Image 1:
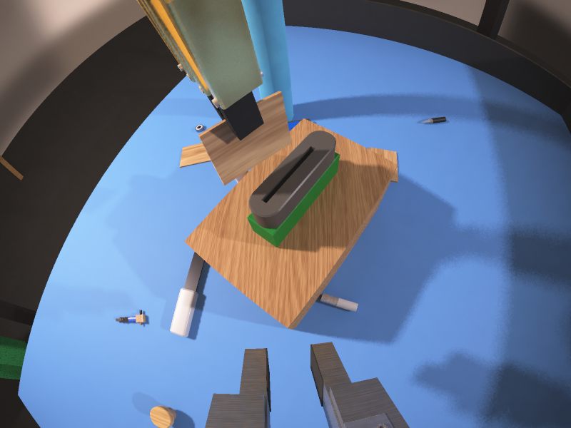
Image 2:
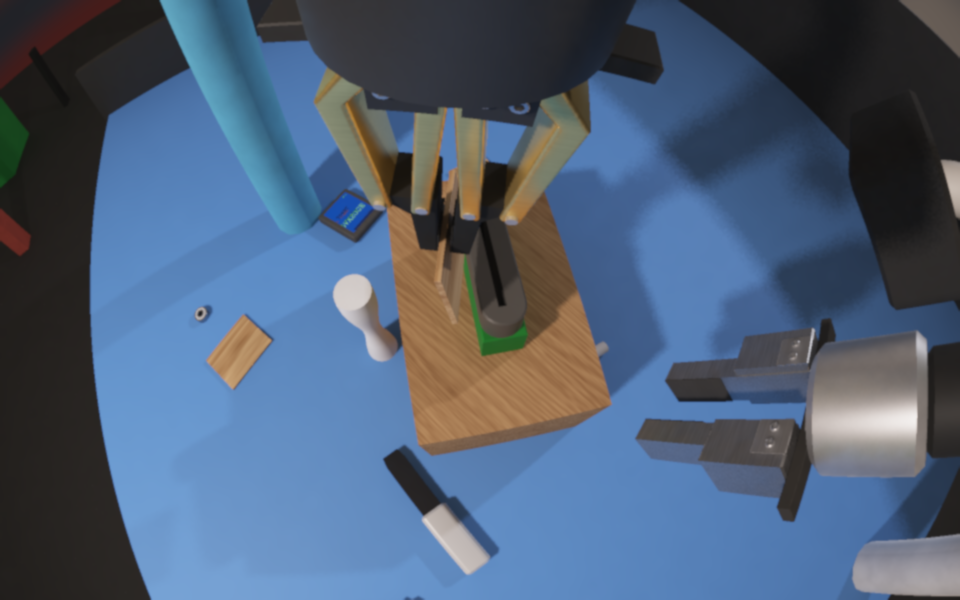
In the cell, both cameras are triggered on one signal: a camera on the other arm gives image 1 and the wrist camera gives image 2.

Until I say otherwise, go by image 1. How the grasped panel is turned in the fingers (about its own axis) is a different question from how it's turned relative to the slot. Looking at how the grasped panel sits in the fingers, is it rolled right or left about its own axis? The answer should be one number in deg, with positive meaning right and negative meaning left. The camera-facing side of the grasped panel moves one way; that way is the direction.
0

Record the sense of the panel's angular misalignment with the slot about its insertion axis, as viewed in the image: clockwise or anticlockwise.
clockwise

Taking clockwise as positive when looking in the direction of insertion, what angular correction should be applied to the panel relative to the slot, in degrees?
-15°

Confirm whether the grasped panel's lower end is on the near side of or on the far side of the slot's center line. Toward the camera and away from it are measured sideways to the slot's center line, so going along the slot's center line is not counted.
Far side

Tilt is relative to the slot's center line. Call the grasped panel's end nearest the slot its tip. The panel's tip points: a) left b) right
b

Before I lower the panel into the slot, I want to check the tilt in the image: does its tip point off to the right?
Yes

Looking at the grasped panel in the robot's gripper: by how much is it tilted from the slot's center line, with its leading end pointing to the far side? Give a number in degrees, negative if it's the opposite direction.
-7

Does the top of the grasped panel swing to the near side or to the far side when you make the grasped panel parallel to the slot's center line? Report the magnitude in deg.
Near side, 7 degrees
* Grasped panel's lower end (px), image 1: x=258, y=162
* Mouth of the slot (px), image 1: x=290, y=172
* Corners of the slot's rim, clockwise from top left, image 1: x=310, y=146, x=315, y=148, x=266, y=203, x=261, y=199
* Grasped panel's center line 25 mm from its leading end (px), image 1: x=249, y=137
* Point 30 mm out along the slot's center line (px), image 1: x=287, y=145
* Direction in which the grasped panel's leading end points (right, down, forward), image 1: [0.16, 0.55, 0.82]
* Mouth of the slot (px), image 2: x=491, y=257
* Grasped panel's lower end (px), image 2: x=460, y=271
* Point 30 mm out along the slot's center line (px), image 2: x=494, y=227
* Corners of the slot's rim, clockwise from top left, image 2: x=476, y=214, x=484, y=213, x=507, y=305, x=498, y=306
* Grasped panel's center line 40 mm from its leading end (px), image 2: x=447, y=228
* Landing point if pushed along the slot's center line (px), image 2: x=460, y=280
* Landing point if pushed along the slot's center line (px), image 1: x=260, y=171
